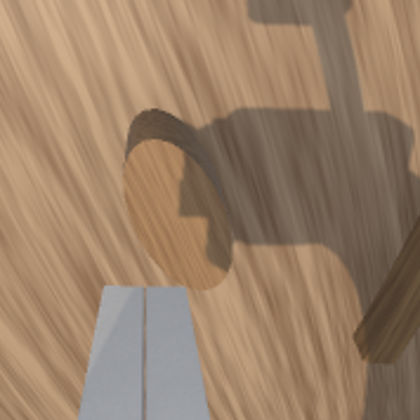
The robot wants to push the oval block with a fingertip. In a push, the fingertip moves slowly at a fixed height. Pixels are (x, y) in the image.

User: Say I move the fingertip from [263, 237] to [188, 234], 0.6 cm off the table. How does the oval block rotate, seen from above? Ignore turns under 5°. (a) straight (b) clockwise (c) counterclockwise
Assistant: b
